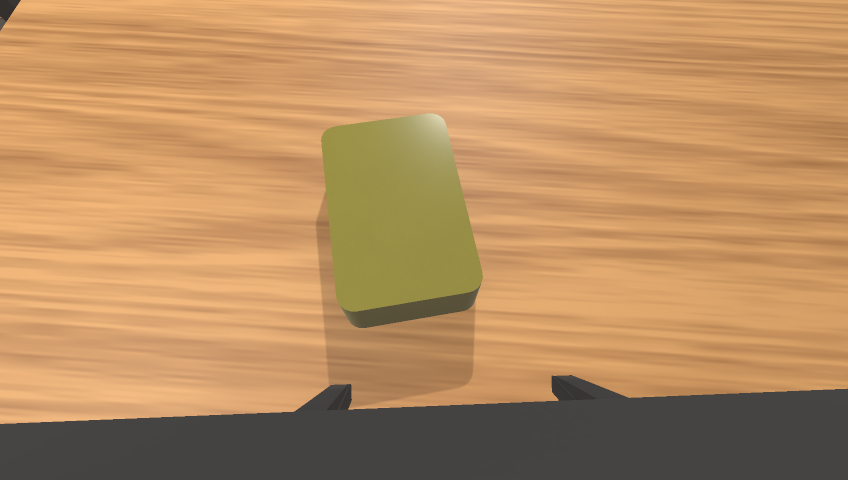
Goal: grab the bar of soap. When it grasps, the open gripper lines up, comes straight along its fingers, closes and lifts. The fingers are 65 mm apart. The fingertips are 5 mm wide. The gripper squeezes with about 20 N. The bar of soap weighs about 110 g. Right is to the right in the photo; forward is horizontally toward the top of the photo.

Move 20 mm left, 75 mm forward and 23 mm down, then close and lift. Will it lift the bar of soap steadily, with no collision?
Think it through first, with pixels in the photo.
Open fingertips: [324, 218] and [471, 213]
Their height above the table: 16 mm
Way in: clear.
The fingers overlap it by 13 mm from their tips.
Width at the pads: 58 mm
Once gripped, the pads press on it about 10° from head-on.
Weight: about 110 g
Center of mass: [397, 216]
The pads can hold that.
Answer: Yes.
